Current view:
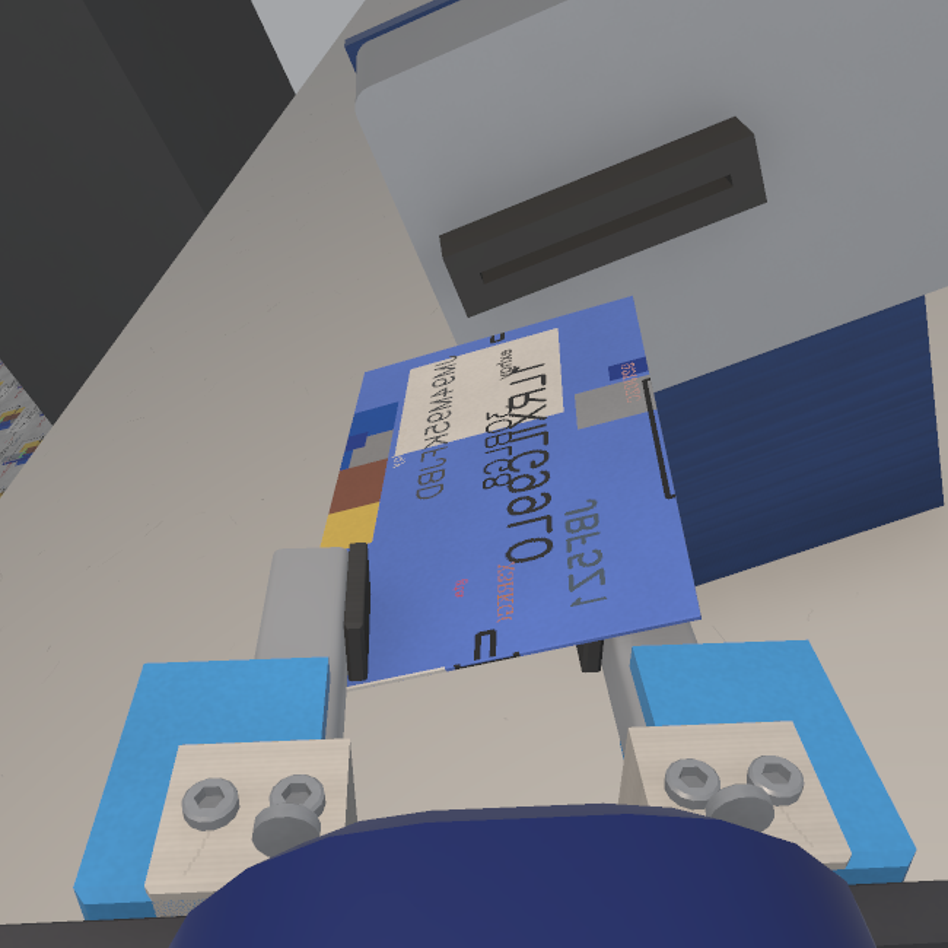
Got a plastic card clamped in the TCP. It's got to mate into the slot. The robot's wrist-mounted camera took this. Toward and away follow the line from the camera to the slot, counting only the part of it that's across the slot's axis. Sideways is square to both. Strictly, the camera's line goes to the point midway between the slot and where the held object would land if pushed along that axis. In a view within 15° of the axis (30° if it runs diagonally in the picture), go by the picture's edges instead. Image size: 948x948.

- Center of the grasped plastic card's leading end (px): (495, 336)
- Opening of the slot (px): (604, 230)
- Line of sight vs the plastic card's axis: 27°
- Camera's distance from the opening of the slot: 21.9 cm
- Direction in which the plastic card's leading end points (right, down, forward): [0.05, -0.60, 0.80]
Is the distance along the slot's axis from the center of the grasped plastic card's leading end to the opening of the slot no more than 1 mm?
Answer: No
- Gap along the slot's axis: 30 mm
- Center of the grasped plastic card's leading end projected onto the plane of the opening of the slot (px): (480, 271)
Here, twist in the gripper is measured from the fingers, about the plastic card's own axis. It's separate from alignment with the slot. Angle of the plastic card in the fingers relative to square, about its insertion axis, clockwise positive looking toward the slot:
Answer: -19°
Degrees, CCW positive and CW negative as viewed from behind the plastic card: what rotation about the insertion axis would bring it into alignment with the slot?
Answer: 2°
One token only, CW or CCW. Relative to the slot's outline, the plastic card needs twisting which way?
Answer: CCW
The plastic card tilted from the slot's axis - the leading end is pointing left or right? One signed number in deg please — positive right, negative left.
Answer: 7
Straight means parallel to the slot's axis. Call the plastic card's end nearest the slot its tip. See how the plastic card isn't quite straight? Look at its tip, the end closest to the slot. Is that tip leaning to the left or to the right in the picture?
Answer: Right
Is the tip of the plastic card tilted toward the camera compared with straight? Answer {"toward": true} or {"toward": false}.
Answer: {"toward": false}
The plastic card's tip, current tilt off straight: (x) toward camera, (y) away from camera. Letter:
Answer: y
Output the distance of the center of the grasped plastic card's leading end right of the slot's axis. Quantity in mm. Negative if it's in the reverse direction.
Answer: -28
